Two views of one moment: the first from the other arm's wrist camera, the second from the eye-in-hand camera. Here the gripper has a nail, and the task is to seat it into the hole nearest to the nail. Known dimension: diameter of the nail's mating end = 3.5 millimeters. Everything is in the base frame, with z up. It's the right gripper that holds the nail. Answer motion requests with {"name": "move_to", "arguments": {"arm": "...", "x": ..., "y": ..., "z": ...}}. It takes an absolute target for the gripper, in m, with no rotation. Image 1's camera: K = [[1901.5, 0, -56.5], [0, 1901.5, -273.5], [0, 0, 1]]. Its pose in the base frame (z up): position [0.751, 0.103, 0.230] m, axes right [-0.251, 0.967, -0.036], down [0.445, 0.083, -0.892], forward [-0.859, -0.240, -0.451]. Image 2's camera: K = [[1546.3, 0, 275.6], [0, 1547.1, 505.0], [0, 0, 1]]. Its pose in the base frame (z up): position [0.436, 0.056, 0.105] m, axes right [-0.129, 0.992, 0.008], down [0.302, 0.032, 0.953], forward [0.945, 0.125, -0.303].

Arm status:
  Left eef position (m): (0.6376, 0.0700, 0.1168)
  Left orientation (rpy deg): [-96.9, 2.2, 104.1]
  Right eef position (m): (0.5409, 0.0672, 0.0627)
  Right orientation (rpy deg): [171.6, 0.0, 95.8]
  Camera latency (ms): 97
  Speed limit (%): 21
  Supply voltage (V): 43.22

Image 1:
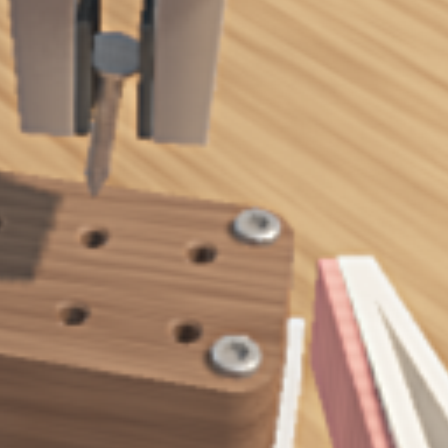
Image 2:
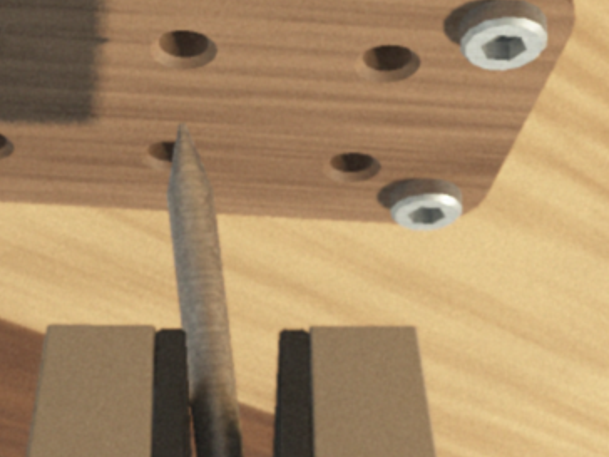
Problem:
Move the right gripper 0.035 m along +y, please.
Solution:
{"name": "move_to", "arguments": {"arm": "right", "x": 0.5409, "y": 0.1022, "z": 0.0627}}
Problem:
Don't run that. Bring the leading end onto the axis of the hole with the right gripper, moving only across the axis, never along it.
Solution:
{"name": "move_to", "arguments": {"arm": "right", "x": 0.5416, "y": 0.0673, "z": 0.0627}}
